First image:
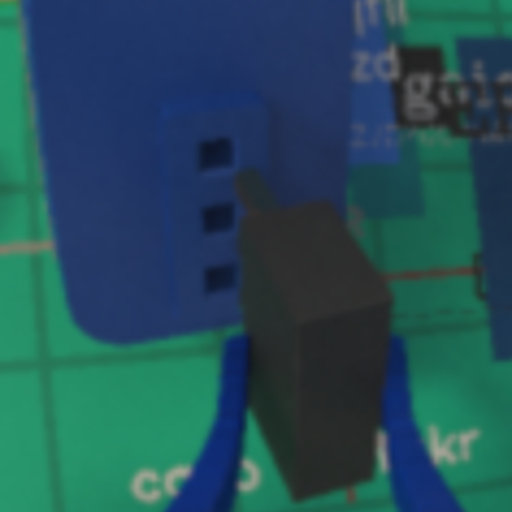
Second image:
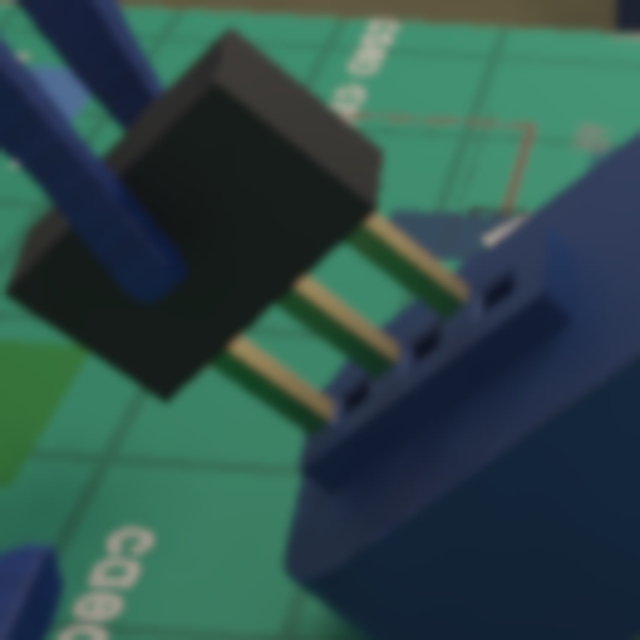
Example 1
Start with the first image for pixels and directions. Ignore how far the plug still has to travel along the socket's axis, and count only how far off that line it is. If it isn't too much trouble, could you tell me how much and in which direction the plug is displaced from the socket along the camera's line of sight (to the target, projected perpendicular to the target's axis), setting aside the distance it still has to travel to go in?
3.8 mm away from the camera
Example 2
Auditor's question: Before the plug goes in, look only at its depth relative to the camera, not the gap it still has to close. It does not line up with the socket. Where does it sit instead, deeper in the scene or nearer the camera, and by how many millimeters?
Deeper in the scene, 3.8 mm
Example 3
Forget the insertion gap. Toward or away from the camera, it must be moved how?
Toward the camera
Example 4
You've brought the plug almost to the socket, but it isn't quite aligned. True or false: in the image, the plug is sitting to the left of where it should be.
False
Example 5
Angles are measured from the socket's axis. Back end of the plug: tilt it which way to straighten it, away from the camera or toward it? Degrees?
Toward the camera, 4°
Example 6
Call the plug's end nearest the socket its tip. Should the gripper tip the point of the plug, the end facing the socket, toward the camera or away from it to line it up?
Away from it
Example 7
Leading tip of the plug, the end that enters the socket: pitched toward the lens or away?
Toward the lens
